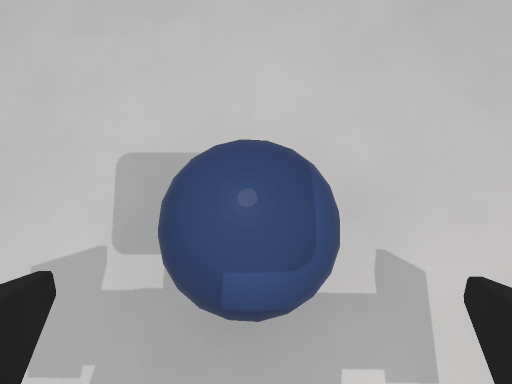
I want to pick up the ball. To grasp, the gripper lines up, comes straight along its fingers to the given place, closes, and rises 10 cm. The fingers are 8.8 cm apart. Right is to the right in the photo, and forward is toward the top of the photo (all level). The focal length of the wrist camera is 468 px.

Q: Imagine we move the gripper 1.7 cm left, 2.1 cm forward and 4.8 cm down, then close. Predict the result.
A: It's held firmly, and lifts cleanly.

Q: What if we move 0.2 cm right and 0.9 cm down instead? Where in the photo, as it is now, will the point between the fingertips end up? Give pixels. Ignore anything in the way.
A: (267, 291)

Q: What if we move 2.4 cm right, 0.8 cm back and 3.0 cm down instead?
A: (347, 334)

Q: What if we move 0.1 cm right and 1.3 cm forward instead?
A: (261, 228)

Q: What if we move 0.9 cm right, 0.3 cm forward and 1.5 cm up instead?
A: (309, 253)

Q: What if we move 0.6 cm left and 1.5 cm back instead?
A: (229, 356)

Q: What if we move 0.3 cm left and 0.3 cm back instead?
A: (245, 296)

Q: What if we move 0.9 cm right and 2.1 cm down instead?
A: (293, 299)

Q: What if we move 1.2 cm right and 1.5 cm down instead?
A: (308, 295)
